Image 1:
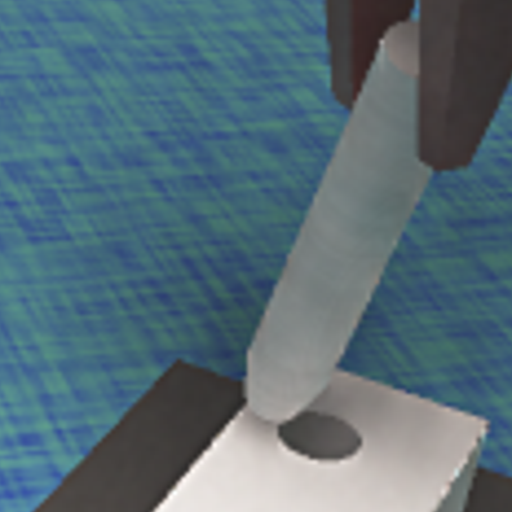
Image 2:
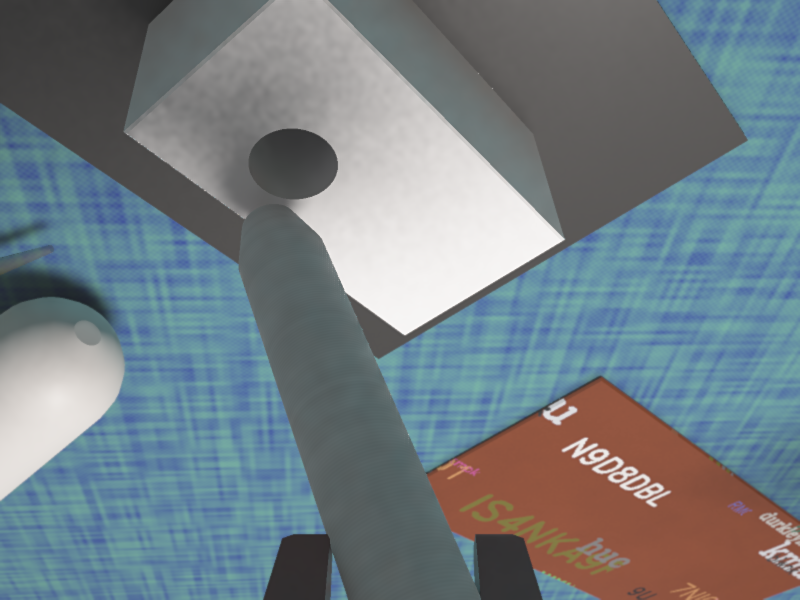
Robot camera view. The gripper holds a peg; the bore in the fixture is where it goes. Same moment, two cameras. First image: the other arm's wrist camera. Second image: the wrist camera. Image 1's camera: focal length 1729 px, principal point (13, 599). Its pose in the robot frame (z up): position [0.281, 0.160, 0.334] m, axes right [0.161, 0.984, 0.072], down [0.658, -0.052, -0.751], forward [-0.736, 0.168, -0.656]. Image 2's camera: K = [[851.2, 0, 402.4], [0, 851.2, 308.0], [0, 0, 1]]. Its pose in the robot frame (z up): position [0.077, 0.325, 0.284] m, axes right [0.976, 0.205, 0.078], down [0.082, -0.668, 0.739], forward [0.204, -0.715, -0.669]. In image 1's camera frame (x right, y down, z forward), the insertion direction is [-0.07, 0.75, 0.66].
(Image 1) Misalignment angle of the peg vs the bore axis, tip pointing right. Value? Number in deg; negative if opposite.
-9.5

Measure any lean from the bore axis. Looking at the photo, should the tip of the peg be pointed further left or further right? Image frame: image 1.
It should be pointed further right.

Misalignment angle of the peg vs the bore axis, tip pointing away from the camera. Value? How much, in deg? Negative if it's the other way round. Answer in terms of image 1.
12.4
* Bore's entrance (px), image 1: (319, 436)
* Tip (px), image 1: (272, 401)
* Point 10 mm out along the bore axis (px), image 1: (332, 380)
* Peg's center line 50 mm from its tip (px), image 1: (393, 139)
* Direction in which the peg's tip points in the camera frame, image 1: [-0.18, 0.56, 0.81]
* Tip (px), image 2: (269, 226)
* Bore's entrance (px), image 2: (293, 165)
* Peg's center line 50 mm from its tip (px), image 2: (385, 524)
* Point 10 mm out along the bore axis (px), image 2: (292, 212)
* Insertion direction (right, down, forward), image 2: [-0.08, -0.74, 0.67]
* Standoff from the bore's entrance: 5 mm
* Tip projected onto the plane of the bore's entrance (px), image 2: (270, 203)
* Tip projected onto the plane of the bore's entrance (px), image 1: (266, 428)
